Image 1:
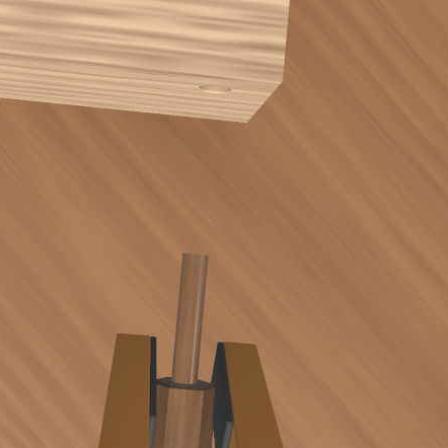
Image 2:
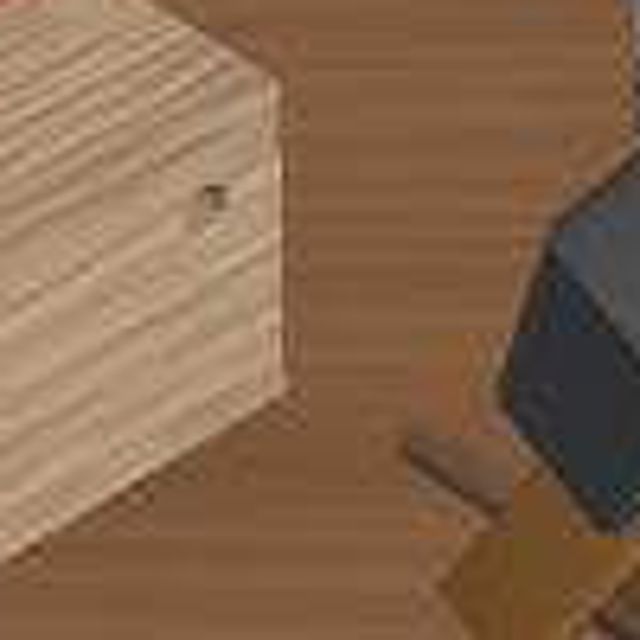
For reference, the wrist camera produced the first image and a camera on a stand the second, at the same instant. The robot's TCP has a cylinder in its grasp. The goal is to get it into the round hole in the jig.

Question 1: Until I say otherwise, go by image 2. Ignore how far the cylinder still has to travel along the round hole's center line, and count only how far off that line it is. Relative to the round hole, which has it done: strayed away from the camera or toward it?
away
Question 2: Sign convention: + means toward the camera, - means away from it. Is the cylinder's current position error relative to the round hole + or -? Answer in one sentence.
The error is -.
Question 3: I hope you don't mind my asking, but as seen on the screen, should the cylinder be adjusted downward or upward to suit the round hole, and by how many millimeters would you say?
Upward, 7 mm
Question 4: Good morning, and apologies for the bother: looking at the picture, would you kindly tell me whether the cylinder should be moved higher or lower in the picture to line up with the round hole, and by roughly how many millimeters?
Higher, by 7 mm
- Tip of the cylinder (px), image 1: [195, 254]
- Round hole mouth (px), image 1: [215, 89]
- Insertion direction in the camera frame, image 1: [0.09, -1.00, 0.02]
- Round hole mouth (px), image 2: [207, 211]
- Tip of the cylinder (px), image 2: [415, 438]
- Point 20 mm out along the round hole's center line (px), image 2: [364, 309]
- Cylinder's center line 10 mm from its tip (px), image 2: [496, 490]
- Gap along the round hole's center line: 26 mm
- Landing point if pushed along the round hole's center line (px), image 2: [211, 308]
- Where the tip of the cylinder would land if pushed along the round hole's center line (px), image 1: [208, 103]
